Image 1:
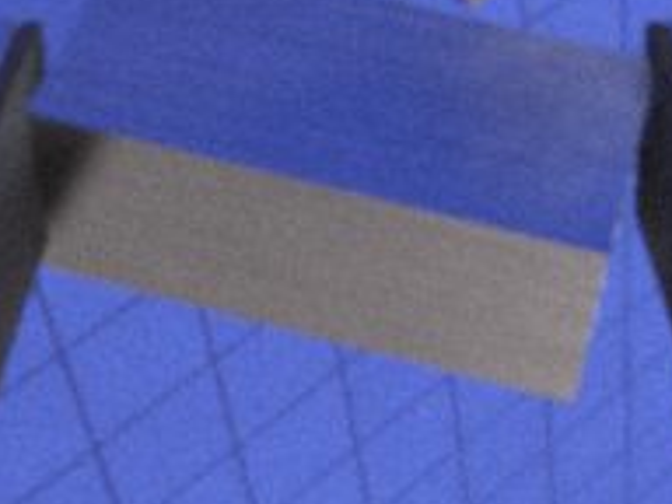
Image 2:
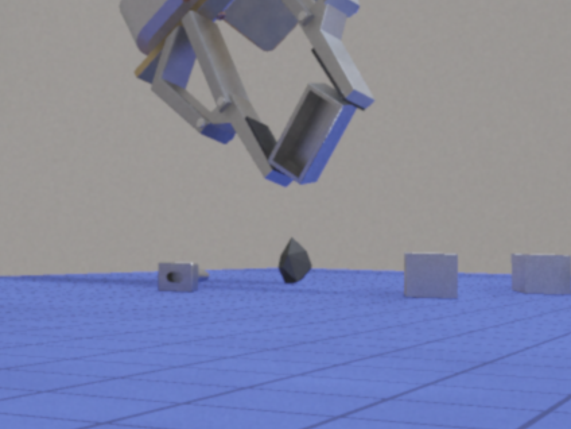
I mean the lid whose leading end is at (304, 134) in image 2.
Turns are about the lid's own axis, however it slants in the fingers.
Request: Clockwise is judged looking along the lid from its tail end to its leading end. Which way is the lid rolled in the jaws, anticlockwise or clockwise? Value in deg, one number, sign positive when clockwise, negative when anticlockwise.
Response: 16
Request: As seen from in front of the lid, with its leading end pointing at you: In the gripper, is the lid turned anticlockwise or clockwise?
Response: Anticlockwise
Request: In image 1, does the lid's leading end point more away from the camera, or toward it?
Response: Away
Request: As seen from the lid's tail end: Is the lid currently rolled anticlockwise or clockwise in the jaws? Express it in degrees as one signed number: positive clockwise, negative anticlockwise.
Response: 16
